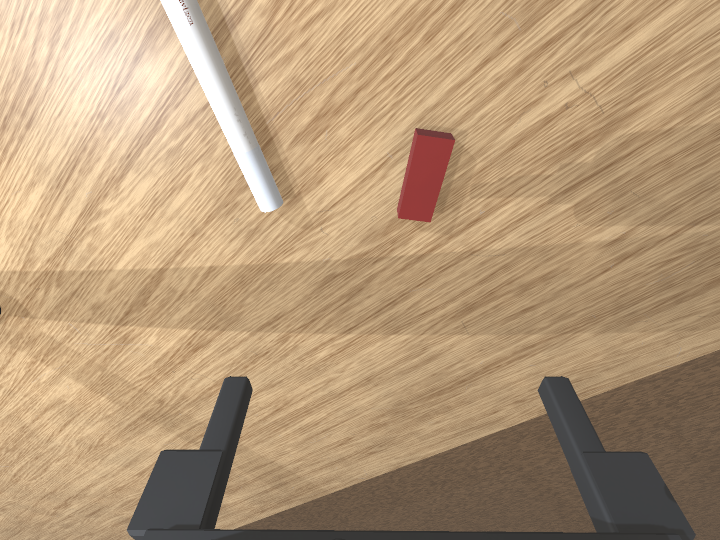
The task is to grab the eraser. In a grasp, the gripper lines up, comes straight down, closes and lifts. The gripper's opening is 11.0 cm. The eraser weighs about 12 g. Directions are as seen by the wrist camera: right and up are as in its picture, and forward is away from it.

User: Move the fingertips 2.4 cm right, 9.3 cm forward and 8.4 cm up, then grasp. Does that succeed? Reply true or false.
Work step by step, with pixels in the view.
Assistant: Open fingertips: [331, 206] and [503, 204]
Their height above the table: 1.6 cm
Way in: clear.
Between the pads: nothing. They close 0.4 cm short of it.
Answer: false

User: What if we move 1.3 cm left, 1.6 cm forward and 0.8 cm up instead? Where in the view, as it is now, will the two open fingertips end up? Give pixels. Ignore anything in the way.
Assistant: [231, 351] and [488, 351]

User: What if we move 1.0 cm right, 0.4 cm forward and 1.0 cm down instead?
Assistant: [279, 402] and [558, 402]

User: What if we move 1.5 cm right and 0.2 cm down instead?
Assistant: [290, 386] and [577, 387]

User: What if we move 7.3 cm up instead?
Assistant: [252, 193] and [538, 190]

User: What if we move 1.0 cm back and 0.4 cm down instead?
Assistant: [244, 399] and [551, 400]

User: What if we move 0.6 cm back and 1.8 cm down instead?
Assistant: [247, 434] and [546, 435]

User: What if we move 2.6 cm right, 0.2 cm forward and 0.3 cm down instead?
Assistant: [320, 387] and [603, 387]

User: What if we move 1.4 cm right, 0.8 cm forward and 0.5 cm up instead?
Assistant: [293, 362] and [564, 362]
